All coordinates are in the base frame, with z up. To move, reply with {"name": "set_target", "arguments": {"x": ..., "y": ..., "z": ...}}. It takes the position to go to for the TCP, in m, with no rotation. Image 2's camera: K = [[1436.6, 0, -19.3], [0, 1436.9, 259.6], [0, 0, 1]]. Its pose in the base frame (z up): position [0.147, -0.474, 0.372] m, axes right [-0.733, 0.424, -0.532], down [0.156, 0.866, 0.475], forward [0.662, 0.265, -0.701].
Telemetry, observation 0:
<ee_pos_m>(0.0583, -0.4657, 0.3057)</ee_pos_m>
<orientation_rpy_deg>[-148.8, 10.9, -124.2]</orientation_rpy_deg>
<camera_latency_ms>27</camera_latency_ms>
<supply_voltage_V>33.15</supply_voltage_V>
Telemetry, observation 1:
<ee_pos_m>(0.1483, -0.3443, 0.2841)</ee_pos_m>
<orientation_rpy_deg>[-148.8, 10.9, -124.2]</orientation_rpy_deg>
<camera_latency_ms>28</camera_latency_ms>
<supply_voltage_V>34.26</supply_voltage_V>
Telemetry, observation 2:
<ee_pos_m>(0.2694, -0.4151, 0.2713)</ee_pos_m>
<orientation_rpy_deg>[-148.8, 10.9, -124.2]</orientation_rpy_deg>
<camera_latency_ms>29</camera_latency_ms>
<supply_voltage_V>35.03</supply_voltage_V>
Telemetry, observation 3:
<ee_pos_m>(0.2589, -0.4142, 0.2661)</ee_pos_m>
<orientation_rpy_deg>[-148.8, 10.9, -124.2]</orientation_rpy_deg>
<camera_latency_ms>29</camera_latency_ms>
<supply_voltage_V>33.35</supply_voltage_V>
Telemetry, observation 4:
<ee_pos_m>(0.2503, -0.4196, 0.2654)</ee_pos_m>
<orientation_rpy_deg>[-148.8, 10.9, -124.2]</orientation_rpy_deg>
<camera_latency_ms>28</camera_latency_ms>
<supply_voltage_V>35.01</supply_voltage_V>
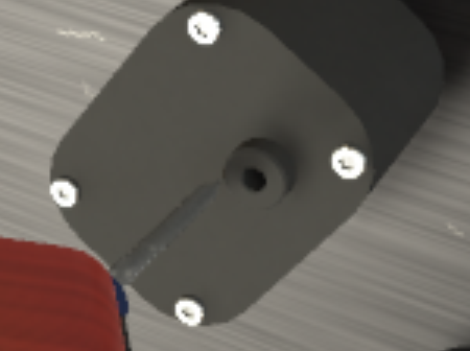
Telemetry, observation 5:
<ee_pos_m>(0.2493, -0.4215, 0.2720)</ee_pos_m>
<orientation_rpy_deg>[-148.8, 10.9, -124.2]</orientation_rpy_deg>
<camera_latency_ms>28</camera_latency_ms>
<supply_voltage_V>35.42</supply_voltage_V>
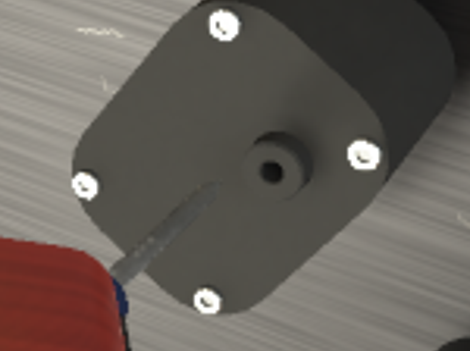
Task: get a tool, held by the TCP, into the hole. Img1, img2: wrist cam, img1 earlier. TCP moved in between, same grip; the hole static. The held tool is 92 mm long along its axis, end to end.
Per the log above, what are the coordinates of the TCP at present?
(0.2493, -0.4215, 0.2720)

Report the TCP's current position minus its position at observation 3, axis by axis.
(-0.0096, -0.0073, 0.0059)
